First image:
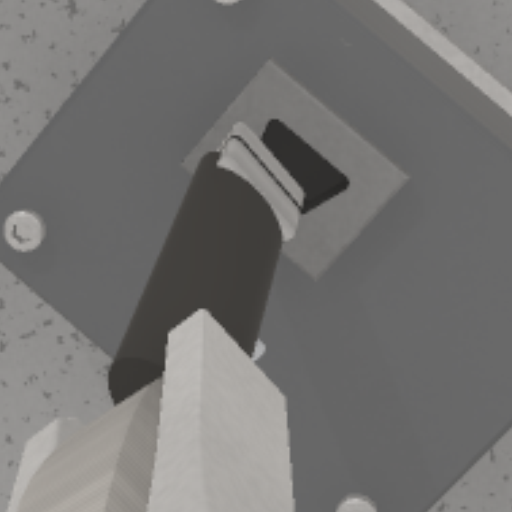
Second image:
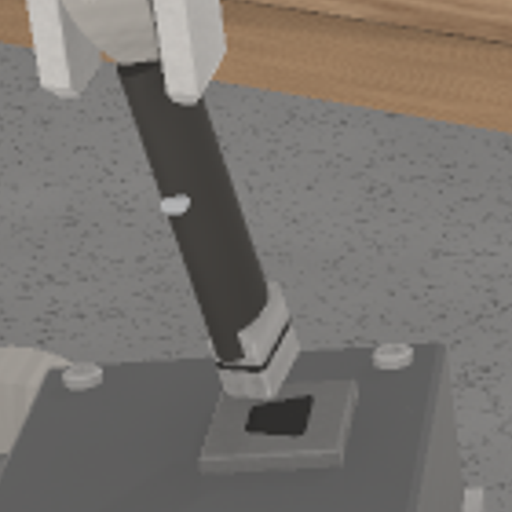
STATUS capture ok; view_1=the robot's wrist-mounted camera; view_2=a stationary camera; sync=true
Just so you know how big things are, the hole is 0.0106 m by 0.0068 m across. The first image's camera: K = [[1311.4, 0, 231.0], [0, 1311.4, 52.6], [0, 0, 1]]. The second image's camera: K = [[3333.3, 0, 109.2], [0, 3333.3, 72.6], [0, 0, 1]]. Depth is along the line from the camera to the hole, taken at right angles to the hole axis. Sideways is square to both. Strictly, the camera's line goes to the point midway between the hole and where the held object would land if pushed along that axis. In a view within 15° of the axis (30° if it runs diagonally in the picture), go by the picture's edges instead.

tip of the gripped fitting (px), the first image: (250, 173)
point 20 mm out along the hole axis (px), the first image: (262, 228)
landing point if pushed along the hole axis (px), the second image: (265, 405)
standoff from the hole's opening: 3.4 mm
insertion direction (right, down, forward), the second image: [0.14, 0.95, 0.30]
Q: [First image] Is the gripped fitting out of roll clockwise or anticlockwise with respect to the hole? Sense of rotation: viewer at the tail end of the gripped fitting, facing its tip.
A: clockwise
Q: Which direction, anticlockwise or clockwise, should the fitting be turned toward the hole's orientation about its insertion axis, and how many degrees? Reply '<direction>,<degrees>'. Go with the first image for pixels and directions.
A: anticlockwise,12.6
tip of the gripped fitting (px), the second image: (261, 376)
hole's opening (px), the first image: (292, 172)
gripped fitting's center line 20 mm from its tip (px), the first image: (216, 274)
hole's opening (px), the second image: (278, 417)
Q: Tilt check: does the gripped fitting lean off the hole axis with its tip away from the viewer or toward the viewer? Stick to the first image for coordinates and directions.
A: toward
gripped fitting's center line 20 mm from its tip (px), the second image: (206, 217)
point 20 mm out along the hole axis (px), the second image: (254, 243)
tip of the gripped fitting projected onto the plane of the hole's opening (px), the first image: (256, 164)
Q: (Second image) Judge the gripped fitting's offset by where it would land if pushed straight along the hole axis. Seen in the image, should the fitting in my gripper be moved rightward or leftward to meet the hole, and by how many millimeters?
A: Rightward, 1.3 mm
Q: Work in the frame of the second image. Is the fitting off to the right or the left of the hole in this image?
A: The left
